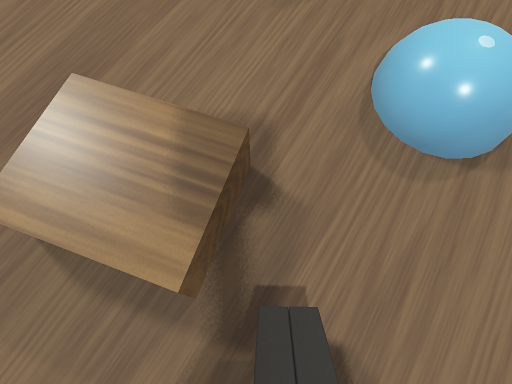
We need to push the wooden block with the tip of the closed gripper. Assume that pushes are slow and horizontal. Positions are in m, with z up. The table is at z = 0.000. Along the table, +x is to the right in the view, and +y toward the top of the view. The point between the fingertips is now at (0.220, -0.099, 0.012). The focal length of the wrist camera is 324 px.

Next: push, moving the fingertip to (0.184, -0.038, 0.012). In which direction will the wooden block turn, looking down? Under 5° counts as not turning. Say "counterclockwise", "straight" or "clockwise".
counterclockwise

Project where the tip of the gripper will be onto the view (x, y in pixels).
(192, 160)

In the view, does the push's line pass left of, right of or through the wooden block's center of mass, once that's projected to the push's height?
Right of it
